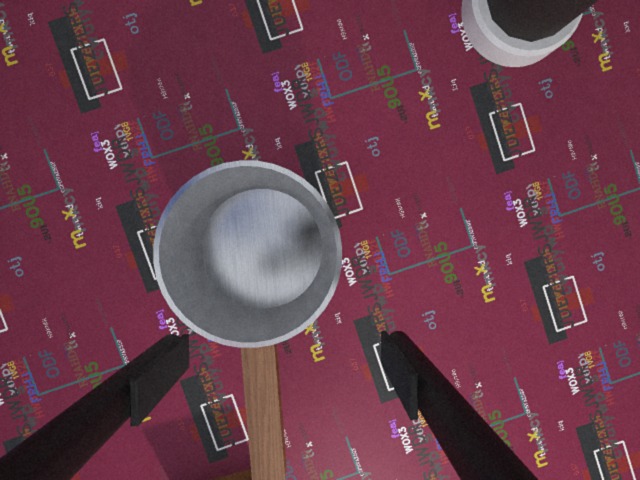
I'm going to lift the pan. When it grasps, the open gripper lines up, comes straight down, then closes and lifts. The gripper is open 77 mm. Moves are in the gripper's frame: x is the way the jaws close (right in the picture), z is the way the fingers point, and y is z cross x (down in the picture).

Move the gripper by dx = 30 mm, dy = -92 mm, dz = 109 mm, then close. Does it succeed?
No
